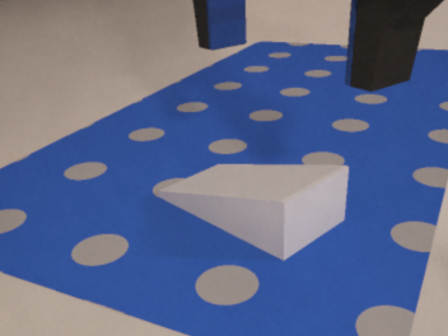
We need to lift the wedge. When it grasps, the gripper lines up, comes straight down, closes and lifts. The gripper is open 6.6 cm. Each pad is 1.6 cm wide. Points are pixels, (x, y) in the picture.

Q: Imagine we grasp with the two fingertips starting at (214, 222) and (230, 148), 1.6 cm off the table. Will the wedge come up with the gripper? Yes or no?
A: No
